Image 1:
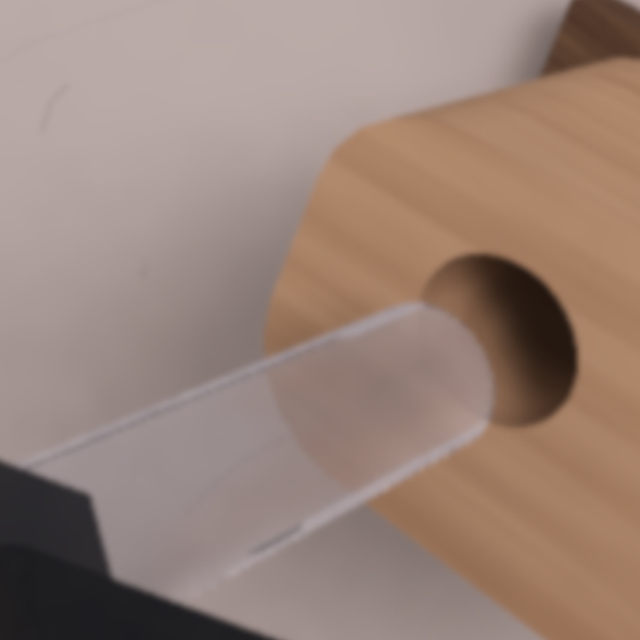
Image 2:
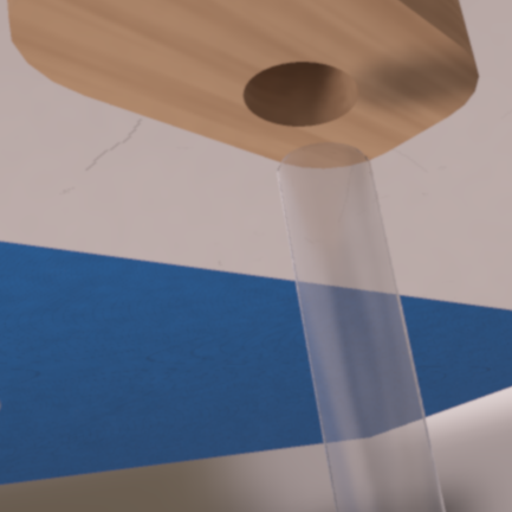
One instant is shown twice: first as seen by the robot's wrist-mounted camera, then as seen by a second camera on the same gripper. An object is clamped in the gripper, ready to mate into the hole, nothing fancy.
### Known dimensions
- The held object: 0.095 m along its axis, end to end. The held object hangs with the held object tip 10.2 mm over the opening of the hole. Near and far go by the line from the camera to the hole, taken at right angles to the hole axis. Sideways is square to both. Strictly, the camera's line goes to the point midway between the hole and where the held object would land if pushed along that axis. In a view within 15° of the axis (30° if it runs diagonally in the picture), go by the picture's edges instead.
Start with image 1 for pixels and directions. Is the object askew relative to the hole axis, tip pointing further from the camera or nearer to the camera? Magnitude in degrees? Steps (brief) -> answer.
If it were straight, the object would be seen about 31° from end-on
It's seen about 31° from end-on
Its rear end leans 31 - 31 = 0°
Final answer: 0 deg

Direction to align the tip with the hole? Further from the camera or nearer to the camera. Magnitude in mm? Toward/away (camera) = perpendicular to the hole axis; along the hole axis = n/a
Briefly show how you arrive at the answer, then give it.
Image 1: tip at (432, 372), hole at (495, 339)
Image 2: tip at (323, 163), hole at (302, 96)
Let g be the gap along the axis, d the offset away from image 1's camera, and s the offset downward in image 1
s ≈ 0.2 mm
In image 1 it looks 5.7 mm out along the axis: 0.48 g + 0.88 d = 5.7
In image 2 it looks 8.2 mm out along the axis: 0.83 g - 0.09 d - 0.56 s = 8.2
Solving: g = 10.1 mm, d = 1.0 mm
Final answer: Nearer, 1.0 mm

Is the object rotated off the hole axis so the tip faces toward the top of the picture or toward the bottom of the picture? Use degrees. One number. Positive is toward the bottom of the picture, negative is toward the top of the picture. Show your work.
Tip at (432, 372)
30 mm back along its center line: (235, 468)
If it were straight, that would be at (234, 468)
The difference has a component of 0.1 px toward the top of the picture
At about 16.02 px/mm, that's 0.1 / 16.02 = 0.0 mm
Its rear end leans asin(0.0 / 30) = 0° that way
Final answer: 0
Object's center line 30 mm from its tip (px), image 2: (368, 395)
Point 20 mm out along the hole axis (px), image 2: (330, 237)
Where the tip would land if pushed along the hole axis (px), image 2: (310, 94)
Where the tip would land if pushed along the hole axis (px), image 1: (487, 346)
